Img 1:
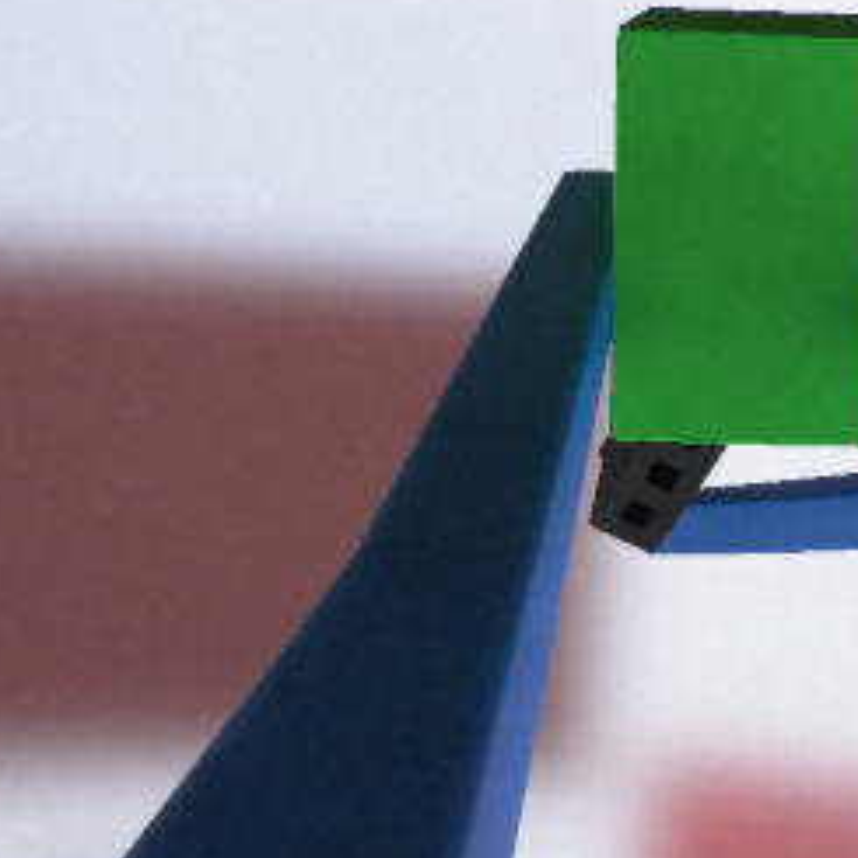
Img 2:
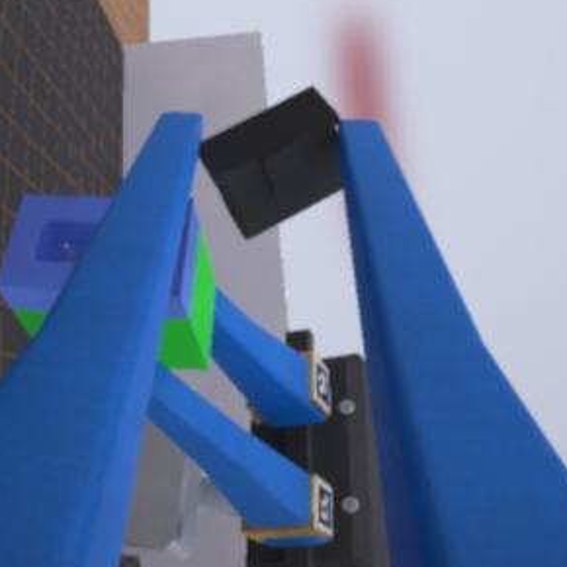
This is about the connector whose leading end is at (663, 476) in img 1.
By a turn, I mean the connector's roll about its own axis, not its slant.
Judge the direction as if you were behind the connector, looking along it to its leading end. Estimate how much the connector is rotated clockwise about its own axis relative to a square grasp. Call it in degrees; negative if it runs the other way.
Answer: -27
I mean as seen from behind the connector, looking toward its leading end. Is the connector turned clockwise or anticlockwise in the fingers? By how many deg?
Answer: 27° anticlockwise
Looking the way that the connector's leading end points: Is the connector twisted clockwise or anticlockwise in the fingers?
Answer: anticlockwise
